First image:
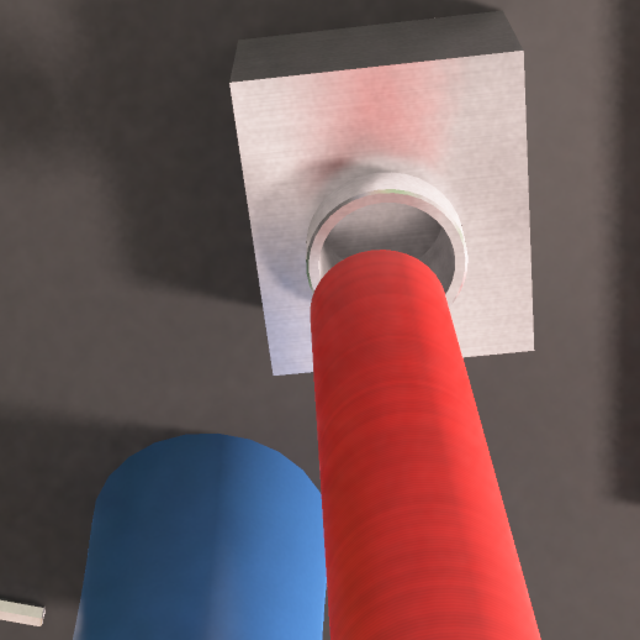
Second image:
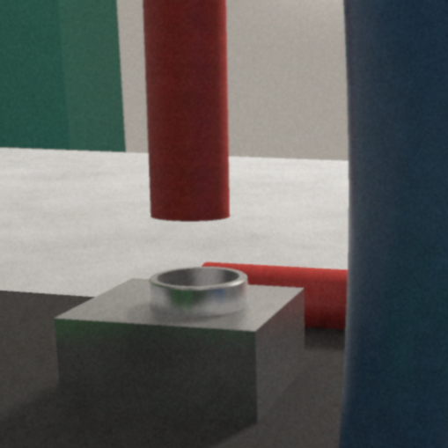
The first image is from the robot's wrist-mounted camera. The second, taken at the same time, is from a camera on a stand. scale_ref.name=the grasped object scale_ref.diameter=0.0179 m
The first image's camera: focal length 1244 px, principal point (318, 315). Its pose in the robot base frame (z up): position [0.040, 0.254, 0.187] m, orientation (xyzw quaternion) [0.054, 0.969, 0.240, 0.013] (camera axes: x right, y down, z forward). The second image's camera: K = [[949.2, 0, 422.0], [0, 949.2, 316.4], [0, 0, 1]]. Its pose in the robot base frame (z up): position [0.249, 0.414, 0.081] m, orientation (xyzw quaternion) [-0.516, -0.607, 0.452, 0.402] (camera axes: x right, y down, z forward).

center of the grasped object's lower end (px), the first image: (378, 312)
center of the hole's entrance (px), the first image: (387, 265)
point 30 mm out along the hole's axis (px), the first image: (399, 374)
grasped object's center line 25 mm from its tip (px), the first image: (395, 415)
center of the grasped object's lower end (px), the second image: (190, 216)
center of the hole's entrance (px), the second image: (198, 276)
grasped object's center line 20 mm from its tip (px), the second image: (188, 128)
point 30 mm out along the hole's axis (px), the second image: (193, 149)
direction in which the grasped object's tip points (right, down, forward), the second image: [-0.03, 0.97, 0.23]
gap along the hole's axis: 0.015 m
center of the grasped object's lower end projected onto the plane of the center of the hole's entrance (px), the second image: (193, 278)
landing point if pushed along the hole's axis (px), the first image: (373, 263)
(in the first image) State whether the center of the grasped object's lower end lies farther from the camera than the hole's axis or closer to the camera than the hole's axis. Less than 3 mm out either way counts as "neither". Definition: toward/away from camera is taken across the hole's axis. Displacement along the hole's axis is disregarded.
neither
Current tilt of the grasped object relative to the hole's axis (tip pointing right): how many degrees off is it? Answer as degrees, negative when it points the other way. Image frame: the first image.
-2
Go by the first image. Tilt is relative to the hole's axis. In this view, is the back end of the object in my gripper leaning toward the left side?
No
